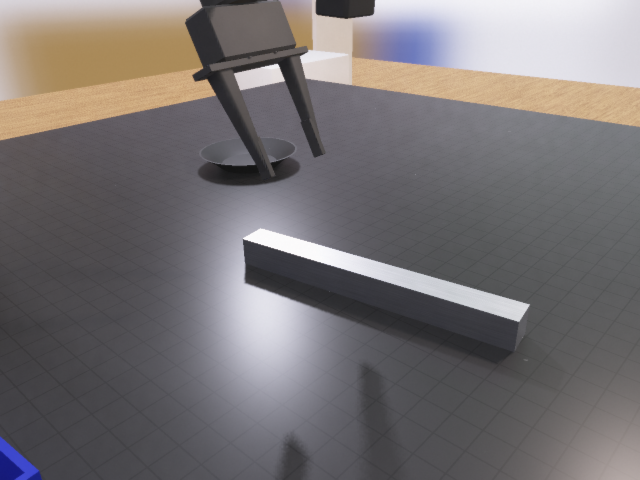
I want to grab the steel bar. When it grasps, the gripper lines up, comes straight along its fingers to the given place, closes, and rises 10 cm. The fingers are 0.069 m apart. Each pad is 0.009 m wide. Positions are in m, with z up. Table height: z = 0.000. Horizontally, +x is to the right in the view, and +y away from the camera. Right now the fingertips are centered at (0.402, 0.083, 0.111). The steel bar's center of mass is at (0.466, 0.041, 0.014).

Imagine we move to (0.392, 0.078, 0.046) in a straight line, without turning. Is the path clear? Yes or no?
Yes
